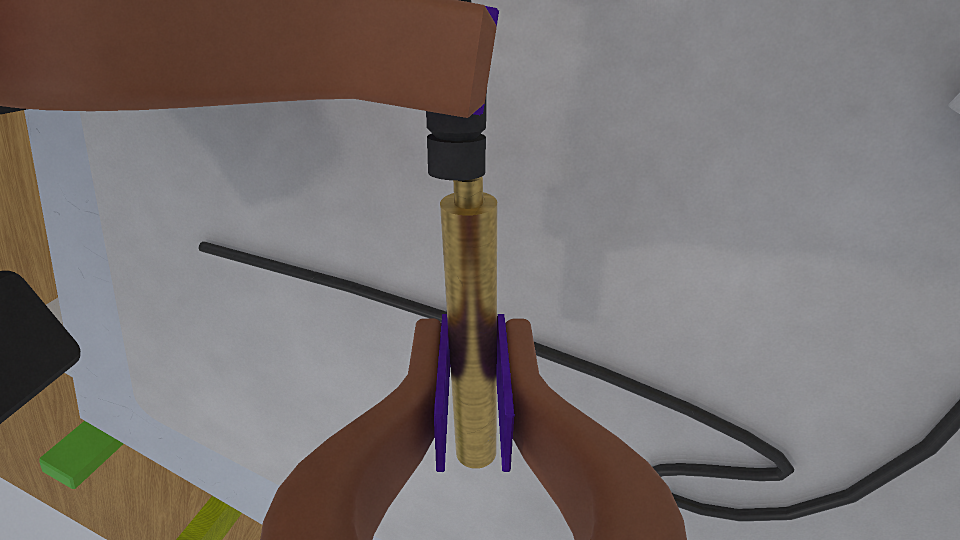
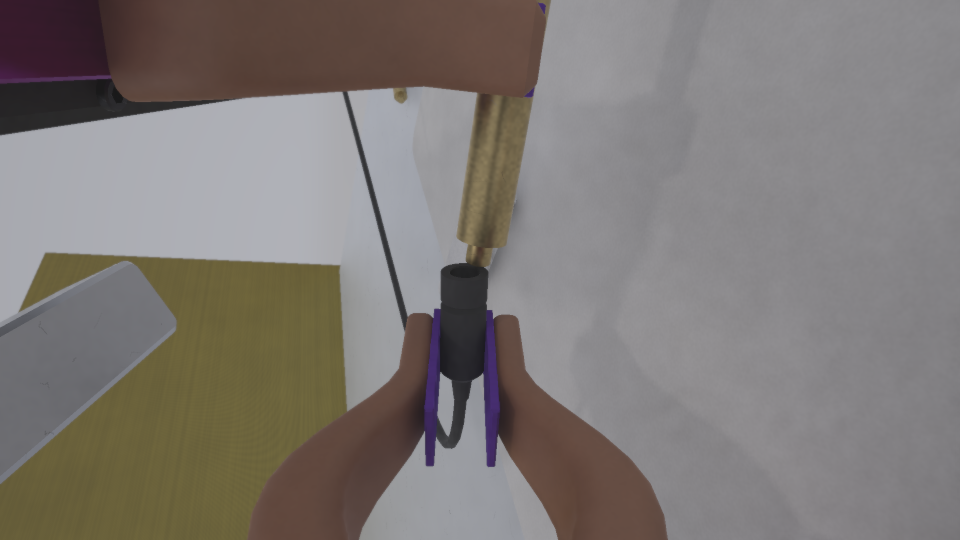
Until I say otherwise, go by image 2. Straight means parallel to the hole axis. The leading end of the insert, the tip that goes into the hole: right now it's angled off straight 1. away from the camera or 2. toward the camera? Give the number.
2
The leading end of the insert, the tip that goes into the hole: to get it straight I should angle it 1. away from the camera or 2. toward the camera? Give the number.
1
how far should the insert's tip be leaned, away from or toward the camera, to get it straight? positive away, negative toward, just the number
+2°
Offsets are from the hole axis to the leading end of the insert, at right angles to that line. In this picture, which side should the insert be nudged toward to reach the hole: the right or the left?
It should be nudged toward the left.
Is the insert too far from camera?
Yes
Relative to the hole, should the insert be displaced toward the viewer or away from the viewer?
Toward the viewer
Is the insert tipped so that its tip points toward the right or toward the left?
Its tip points toward the left.
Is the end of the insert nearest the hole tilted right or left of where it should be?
left
